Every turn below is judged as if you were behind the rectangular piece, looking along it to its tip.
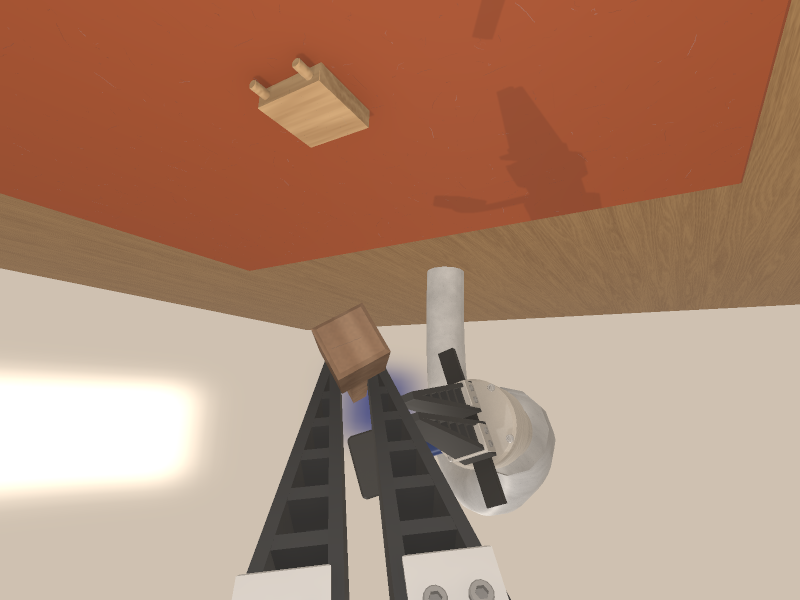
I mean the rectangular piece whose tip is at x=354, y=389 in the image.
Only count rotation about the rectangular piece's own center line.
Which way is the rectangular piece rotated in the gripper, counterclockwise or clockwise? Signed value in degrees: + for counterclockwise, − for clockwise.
24
